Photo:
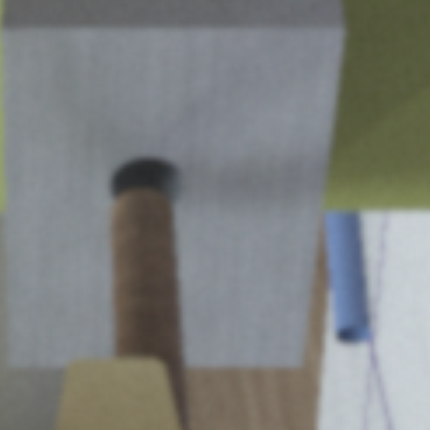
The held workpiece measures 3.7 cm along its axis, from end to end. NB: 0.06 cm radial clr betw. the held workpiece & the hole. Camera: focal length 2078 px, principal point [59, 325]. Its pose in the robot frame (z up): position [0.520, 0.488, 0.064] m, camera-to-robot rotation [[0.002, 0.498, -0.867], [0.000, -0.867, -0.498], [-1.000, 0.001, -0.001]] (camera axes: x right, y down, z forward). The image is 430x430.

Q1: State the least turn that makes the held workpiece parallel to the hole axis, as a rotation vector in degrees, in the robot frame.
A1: [0, 0, -6]

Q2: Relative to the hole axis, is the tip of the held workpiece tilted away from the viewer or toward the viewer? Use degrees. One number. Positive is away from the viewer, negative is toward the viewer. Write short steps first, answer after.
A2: If it were straight, the held workpiece would be seen about 44° from end-on
It's seen about 37° from end-on
Its tail end leans 44 - 37 = 7° toward the viewer, so its tip points away from the viewer
Answer: 7

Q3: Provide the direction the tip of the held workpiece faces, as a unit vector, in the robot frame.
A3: [-0.98, 0.18, 0.00]

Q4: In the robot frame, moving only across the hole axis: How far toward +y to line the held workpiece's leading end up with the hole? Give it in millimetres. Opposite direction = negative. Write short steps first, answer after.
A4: Move to the right ≈ 0.6 mm, along [0.02, 0.06, -1.00]
Move away from the viewer ≈ 0.0 mm, along [-0.29, -0.95, -0.06]
y: 0.6 × 0.06 + 0.0 × -0.95 = 0.0 mm
Answer: 0.0

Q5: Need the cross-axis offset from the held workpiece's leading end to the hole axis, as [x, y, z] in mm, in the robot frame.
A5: [0.0, 0.0, -0.6]
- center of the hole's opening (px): [147, 185]
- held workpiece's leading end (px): [142, 212]
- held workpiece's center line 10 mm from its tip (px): [145, 284]
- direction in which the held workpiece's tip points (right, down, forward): [0.00, -0.65, 0.76]
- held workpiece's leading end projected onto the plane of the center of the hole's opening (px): [140, 185]
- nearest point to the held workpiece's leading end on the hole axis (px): [148, 211]
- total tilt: 6°
